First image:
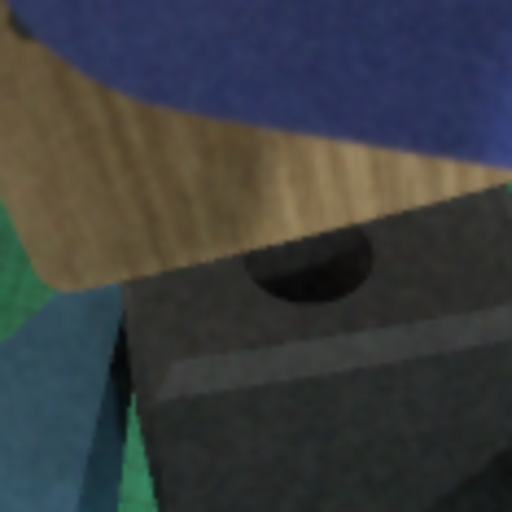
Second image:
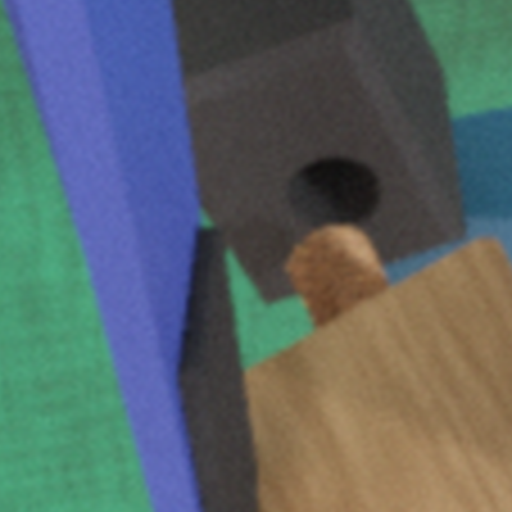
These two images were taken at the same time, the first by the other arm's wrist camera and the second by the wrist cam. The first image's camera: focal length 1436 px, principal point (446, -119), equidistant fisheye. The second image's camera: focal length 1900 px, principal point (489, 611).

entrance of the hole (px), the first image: (308, 255)
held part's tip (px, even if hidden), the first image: (286, 173)
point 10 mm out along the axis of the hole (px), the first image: (311, 146)
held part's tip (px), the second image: (327, 255)
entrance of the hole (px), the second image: (334, 193)
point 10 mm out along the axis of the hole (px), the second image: (341, 270)
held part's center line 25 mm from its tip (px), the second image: (429, 462)
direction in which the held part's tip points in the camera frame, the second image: [-0.39, -0.79, 0.46]
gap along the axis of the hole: 6.3 mm
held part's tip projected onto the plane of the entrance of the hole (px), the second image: (323, 208)
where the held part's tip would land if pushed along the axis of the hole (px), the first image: (285, 240)

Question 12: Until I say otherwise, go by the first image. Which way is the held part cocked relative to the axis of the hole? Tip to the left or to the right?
right

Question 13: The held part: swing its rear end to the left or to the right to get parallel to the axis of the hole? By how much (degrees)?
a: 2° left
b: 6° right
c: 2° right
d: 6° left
b

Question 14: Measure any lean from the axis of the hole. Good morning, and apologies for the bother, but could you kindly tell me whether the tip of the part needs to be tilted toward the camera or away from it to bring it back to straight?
Toward

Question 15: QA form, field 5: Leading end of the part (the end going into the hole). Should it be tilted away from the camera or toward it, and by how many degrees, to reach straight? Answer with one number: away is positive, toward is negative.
-17°

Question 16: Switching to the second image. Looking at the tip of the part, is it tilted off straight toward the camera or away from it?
Toward

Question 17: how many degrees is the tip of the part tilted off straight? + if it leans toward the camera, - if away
+4°
